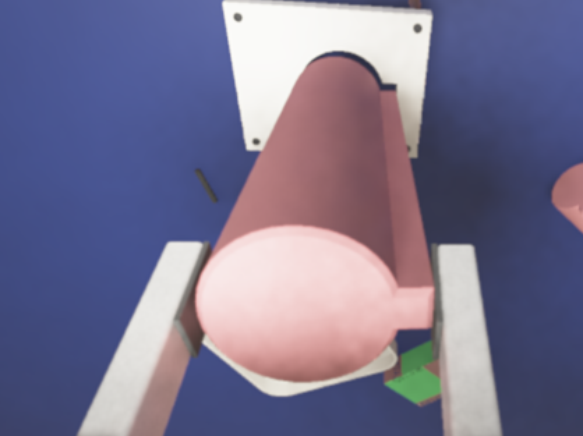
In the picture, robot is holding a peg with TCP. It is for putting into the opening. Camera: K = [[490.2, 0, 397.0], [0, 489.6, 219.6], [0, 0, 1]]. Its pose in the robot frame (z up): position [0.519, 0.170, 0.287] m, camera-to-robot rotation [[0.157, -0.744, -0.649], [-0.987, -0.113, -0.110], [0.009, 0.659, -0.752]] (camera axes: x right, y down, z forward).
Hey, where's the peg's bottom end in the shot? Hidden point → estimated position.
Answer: (336, 102)

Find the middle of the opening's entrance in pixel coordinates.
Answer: (341, 91)

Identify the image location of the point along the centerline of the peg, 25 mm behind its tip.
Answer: (333, 121)

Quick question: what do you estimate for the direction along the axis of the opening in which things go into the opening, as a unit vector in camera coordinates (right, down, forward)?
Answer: [-0.01, -0.66, 0.75]

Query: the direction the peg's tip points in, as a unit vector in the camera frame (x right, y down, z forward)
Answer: [-0.06, -0.50, 0.86]

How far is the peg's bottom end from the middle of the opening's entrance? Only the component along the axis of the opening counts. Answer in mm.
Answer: 20 mm

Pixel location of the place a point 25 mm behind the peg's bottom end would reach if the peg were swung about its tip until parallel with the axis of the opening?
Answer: (331, 133)

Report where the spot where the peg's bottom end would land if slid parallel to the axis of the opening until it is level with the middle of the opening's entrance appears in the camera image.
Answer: (340, 81)

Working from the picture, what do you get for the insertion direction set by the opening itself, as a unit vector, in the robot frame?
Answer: [0.00, 0.00, -1.00]

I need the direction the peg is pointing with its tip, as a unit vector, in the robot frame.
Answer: [-0.19, 0.02, -0.98]

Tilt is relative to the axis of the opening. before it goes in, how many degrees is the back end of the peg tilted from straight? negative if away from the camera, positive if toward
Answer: +11°

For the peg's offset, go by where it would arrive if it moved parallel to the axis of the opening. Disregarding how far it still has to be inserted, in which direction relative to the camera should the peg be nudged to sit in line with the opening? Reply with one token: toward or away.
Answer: away

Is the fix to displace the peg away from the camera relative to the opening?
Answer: Yes

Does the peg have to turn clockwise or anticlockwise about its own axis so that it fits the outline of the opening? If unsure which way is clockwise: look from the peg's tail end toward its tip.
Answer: Clockwise

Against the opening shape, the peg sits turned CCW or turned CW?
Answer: CCW

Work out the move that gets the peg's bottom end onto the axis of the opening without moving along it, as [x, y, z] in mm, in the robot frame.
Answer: [-5.1, -0.8, 0.0]

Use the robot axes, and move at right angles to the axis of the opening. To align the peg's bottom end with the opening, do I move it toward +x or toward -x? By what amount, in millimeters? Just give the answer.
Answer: 5 mm -x
